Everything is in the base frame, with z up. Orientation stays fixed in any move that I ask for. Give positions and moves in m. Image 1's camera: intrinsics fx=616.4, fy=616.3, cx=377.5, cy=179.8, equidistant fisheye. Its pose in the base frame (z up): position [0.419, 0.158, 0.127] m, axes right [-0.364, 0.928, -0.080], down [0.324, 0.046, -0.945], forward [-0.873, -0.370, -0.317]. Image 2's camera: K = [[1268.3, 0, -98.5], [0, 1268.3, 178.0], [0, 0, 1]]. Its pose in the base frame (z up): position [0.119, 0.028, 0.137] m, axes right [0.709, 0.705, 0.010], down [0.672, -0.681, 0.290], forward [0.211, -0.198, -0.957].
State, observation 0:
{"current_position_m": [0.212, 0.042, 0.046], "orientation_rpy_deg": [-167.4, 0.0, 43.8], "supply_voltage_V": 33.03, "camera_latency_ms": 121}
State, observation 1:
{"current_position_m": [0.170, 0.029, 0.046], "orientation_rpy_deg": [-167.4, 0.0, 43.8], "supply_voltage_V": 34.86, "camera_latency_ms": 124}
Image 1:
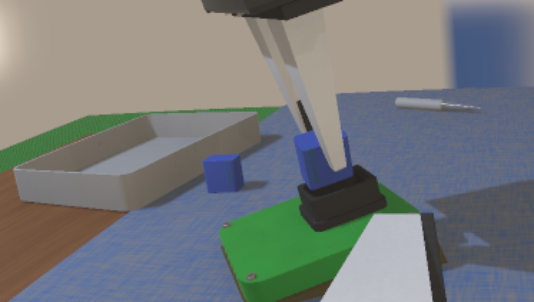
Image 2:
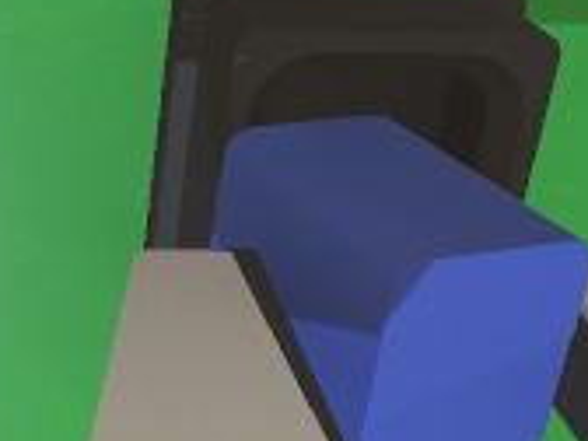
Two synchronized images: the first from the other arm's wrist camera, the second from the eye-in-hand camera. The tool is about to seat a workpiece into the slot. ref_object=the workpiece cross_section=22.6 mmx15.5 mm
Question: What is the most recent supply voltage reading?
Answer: 34.86 V

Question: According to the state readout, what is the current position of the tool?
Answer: [0.170, 0.029, 0.046]
